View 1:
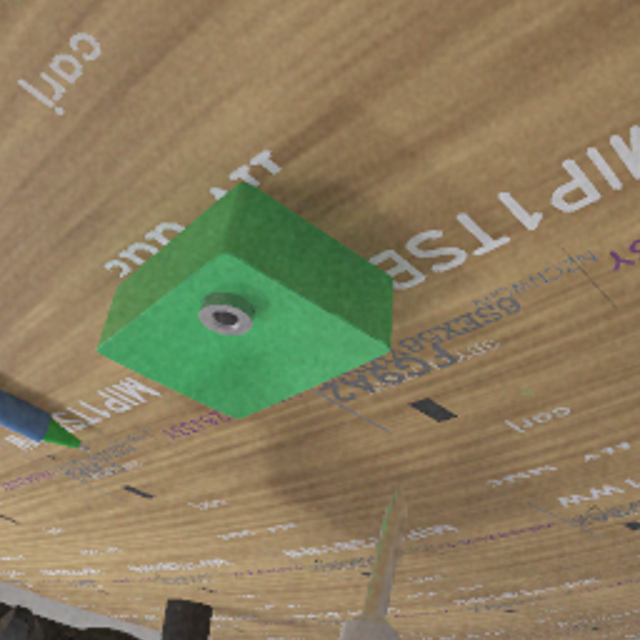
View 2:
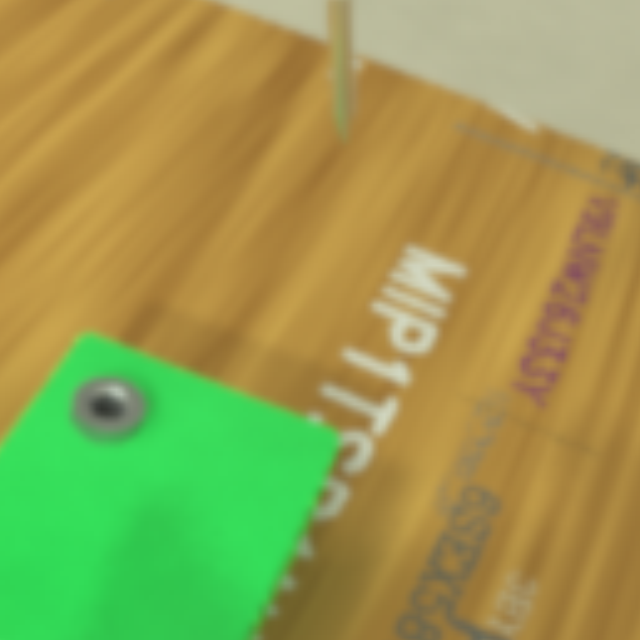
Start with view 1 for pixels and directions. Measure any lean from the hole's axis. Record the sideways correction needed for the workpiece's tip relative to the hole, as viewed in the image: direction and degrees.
Left, 10°
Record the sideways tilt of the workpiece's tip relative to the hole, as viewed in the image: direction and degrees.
Right, 10°
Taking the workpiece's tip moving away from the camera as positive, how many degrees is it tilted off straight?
11°
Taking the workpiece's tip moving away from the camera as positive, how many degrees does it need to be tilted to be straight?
-11°
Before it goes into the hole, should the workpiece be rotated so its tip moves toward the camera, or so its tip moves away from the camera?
It should be rotated so its tip moves toward the camera.
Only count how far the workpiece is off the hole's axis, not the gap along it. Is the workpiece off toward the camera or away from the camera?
toward the camera
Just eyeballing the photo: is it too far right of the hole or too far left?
It's too far right.
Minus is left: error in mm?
40.8 mm
